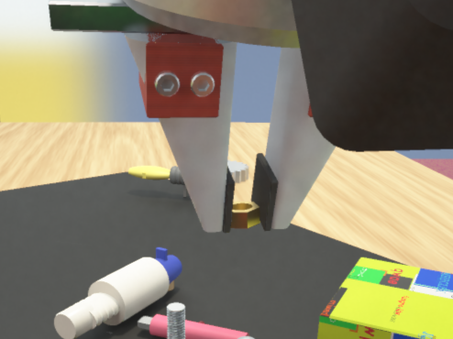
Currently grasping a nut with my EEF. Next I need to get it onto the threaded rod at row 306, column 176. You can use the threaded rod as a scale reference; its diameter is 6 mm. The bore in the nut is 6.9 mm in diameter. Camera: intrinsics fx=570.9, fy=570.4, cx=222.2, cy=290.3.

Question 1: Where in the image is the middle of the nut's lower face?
(241, 223)

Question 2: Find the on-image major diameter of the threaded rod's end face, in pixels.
18

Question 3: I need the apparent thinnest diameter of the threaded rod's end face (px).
8

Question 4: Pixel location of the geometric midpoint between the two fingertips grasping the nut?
(240, 216)

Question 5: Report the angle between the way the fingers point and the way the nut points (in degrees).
15.4

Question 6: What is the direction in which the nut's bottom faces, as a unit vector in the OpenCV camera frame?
[0.05, 0.90, 0.44]

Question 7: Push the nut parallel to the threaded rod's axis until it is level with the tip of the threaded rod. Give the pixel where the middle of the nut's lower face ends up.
(238, 310)

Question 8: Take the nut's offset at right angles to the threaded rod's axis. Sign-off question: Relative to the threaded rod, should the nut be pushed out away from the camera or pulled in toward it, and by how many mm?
Out away from the camera, 1.8 mm

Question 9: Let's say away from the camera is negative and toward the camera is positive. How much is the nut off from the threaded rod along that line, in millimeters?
+1.8 mm

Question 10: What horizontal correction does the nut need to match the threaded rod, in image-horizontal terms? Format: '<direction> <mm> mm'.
left 19.8 mm

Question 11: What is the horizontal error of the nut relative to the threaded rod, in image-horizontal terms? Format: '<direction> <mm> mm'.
right 19.8 mm

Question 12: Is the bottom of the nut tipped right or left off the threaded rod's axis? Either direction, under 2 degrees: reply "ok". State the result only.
right

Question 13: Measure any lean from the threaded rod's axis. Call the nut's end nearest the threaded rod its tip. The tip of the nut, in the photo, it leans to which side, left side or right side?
right
